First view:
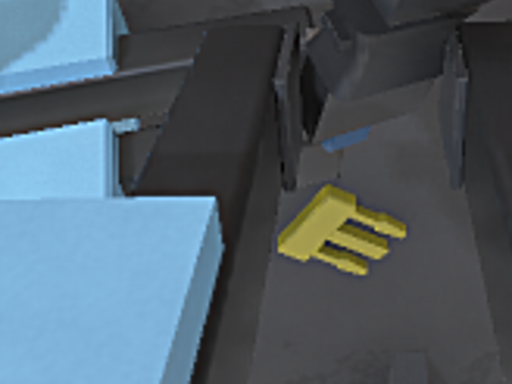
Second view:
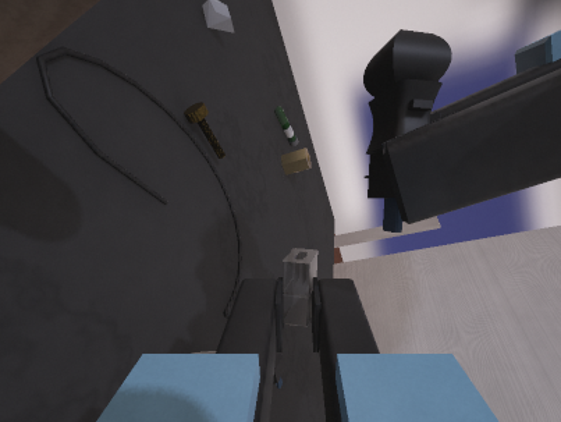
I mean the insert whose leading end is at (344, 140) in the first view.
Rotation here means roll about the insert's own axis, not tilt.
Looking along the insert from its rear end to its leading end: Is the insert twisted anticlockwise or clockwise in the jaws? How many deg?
27.1 degrees anticlockwise

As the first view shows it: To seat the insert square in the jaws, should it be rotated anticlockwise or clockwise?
Clockwise

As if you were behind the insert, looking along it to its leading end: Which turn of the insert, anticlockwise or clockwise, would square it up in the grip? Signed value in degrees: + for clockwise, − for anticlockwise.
27.1

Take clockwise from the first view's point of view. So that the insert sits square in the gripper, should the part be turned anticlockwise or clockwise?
Clockwise
